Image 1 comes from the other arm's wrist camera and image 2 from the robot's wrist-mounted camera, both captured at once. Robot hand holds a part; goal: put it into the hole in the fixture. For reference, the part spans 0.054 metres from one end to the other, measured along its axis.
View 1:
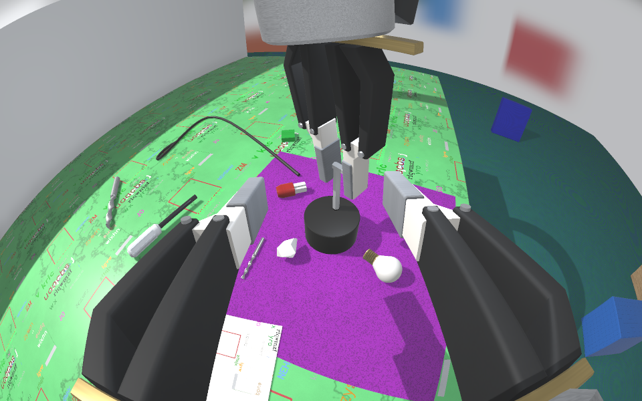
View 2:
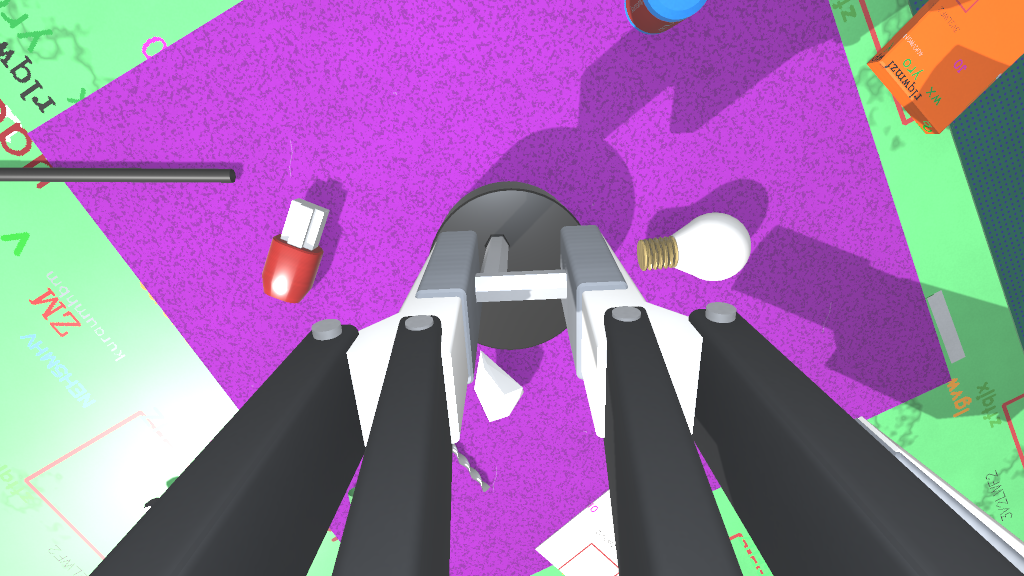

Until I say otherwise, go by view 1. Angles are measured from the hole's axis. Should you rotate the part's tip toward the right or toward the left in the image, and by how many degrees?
Toward the left, 2°
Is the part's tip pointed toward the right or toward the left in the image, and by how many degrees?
Toward the right, 2°
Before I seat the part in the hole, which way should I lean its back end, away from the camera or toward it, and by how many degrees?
Toward the camera, by 2 degrees.
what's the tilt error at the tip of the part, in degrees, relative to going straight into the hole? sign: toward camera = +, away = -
+2°
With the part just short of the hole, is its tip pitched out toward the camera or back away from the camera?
Out toward the camera
